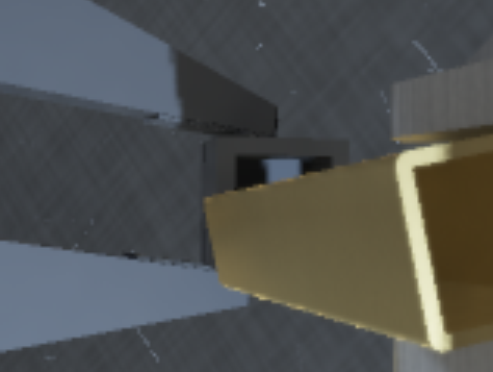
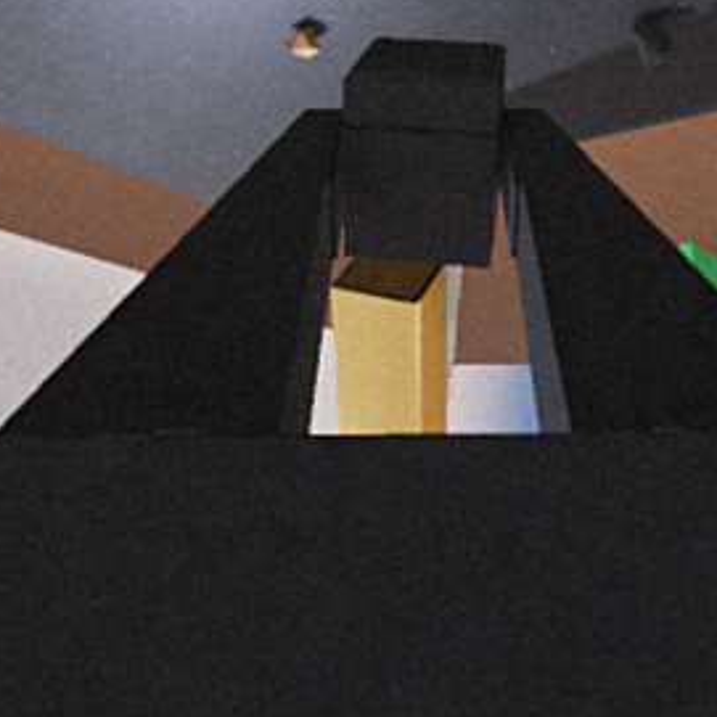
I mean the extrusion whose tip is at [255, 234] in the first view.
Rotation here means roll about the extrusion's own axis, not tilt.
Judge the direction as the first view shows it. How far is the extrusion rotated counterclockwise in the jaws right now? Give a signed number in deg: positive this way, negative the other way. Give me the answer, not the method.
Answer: 11.1

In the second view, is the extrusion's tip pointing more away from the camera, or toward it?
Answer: Toward

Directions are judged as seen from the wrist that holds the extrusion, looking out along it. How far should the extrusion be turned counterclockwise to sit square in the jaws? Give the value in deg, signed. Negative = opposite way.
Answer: -11.1

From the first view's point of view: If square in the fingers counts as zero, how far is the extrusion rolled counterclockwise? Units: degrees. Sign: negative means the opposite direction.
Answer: 11.1
